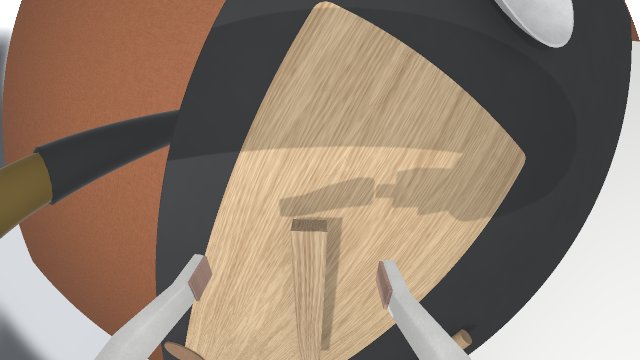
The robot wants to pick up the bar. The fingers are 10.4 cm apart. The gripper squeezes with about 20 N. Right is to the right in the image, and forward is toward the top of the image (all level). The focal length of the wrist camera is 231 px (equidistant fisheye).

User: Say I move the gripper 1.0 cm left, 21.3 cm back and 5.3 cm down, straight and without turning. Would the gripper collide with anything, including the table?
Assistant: No.

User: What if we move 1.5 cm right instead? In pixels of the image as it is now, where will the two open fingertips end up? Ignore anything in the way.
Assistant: (230, 267) and (400, 268)

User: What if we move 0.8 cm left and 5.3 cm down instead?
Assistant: (225, 222) and (352, 225)

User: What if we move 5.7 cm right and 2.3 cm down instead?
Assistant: (301, 247) and (442, 241)

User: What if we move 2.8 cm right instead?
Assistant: (251, 269) and (419, 266)

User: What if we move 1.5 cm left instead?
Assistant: (190, 262) and (352, 271)

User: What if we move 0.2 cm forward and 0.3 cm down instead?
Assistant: (210, 260) and (376, 264)

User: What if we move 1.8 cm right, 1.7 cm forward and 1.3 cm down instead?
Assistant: (237, 233) and (403, 233)

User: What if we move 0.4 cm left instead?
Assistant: (204, 264) and (370, 270)
